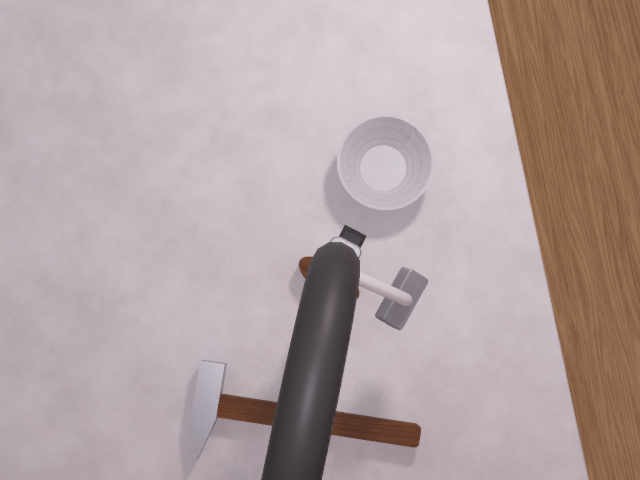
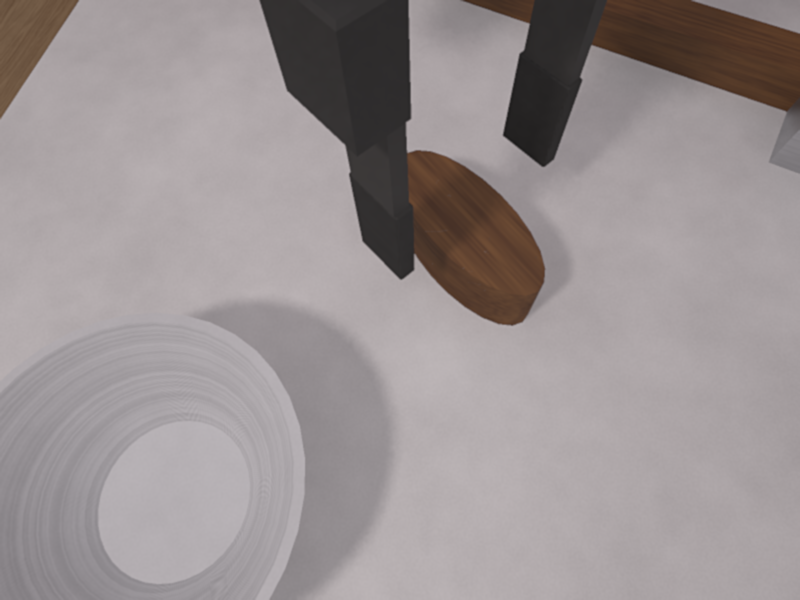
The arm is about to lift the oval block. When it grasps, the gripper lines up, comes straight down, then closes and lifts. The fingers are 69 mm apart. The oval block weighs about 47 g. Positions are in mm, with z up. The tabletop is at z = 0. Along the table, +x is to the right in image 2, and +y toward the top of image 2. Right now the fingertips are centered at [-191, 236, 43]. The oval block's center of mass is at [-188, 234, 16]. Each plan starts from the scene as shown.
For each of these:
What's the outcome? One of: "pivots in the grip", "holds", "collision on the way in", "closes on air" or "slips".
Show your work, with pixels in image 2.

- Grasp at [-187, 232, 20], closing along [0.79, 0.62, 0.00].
Open fingertips: [404, 280] and [525, 193]
Their height above the table: 20 mm
Way in: clear.
The fingers overlap it by 12 mm from their tips.
Width at the pads: 36 mm
Once gripped, the pads press on it head-on.
Weight: about 47 g
Center of mass: [464, 237], 1 mm horizontally from the middle of where it's gripped
The pads can hold that.
Answer: holds

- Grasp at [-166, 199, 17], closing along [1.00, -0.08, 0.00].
Open fingertips: [439, 303] and [607, 312]
Their height above the table: 17 mm
Way in: clear.
The fingers overlap it by 15 mm from their tips.
They meet a corner or a slope.
That's too steep for friction to hold.
Answer: slips

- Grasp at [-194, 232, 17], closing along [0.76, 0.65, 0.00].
Open fingertips: [393, 288] and [507, 197]
Their height above the table: 17 mm
Way in: clear.
The fingers overlap it by 15 mm from their tips.
Width at the pads: 36 mm
Once gripped, the pads press on it head-on.
Weight: about 47 g
Center of mass: [464, 237], 2 mm horizontally from the middle of where it's gripped
The pads can hold that.
Answer: holds

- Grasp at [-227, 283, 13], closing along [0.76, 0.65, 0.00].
Open fingertips: [324, 195] and [432, 119]
Their height above the table: 13 mm
Way in: clear.
Between the pads: nothing. They close 9 mm to the side of it.
Answer: closes on air

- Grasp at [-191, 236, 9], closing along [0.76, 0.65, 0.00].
Open fingertips: [398, 287] and [508, 200]
Their height above the table: 9 mm
Way in: clear.
The fingers overlap it by 23 mm from their tips.
Width at the pads: 36 mm
Once gripped, the pads press on it head-on.
Weight: about 47 g
Center of mass: [464, 237], 3 mm horizontally from the middle of where it's gripped
The pads can hold that.
Answer: holds

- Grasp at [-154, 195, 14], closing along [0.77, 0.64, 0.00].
Open fingertips: [491, 371] and [608, 270]
Their height above the table: 14 mm
Way in: clear.
The fingers overlap it by 18 mm from their tips.
They meet a corner or a slope.
That's too steep for friction to hold.
Answer: slips

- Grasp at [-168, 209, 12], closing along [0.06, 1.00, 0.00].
Open fingertips: [517, 370] and [512, 224]
Their height above the table: 12 mm
Way in: a finger hits the oval block at [493, 188].
Answer: collision on the way in

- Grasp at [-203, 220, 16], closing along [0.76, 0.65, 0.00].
Open fingertips: [370, 314] and [489, 221]
Their height above the table: 16 mm
Way in: a finger hits the oval block at [515, 216].
Answer: collision on the way in
